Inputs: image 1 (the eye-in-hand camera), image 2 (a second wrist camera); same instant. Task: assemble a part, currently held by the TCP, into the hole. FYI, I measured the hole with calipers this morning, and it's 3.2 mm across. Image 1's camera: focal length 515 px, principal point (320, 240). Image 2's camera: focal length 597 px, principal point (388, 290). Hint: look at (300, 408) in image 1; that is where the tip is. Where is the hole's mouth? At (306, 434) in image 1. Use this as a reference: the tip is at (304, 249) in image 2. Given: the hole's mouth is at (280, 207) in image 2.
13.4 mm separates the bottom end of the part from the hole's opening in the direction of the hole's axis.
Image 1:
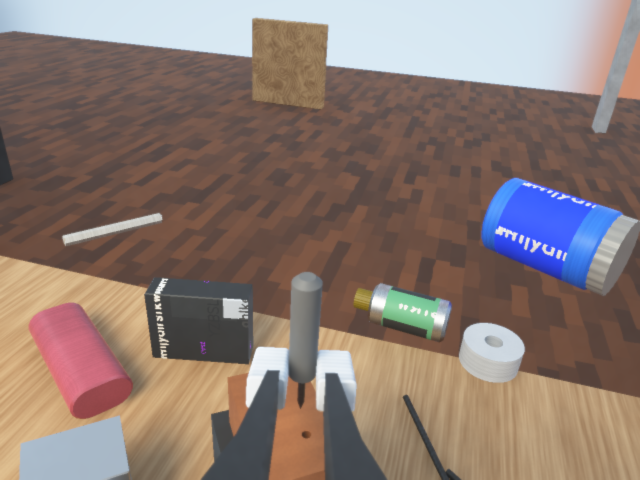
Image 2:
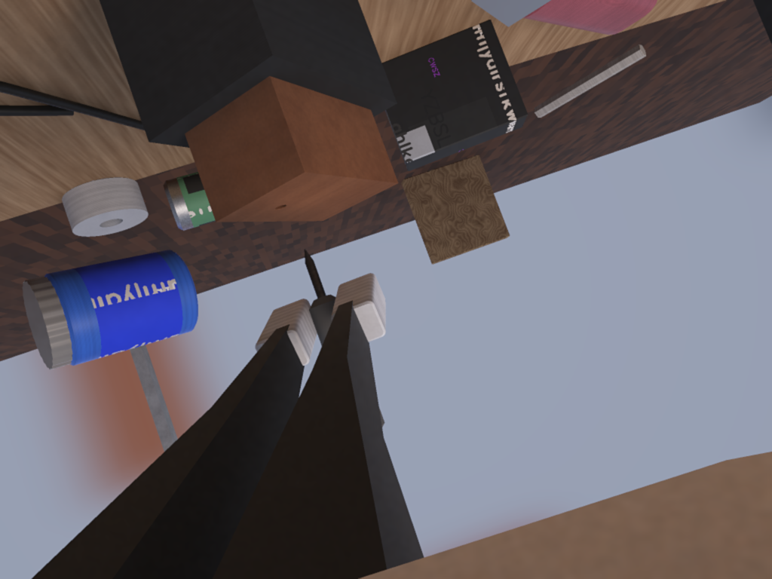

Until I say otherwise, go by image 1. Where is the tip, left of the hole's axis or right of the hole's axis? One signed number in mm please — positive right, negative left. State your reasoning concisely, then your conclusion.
Tip at (300, 408), hole at (306, 434)
Gap along the axis ≈ 13.4 mm
Pushed straight in, it lands at (299, 436)
Its miss has a component of 7.3 px left
Scale that way ≈ 2.87 px/mm
Offset = 7.3 / 2.87 = 2.5 mm
Final answer: -2.5
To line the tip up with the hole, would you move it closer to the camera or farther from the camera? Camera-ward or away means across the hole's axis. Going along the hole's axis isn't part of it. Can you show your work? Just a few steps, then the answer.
Image 1: tip at (300, 408), hole at (306, 434)
Image 2: tip at (304, 249), hole at (280, 207)
Let g be the gap along the axis, d the offset away from image 1's camera, and s the offset to the right in image 1
s ≈ -2.5 mm
In image 1 it looks 8.0 mm out along the axis: 0.65 g + 0.76 d + 0.01 s = 8.0
In image 2 it looks 12.6 mm out along the axis: 0.97 g + 0.24 d + 0.05 s = 12.6
Solving: g = 13.3 mm, d = -0.8 mm
Final answer: farther
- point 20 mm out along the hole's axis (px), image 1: (308, 392)
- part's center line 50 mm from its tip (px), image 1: (307, 284)
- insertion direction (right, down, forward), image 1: [-0.05, 0.87, 0.48]
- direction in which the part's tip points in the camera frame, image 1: [-0.06, 0.87, 0.49]
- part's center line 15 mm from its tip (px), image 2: (323, 301)
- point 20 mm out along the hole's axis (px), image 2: (305, 275)
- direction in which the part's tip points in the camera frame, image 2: [-0.34, -0.94, 0.07]
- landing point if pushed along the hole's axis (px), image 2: (288, 203)
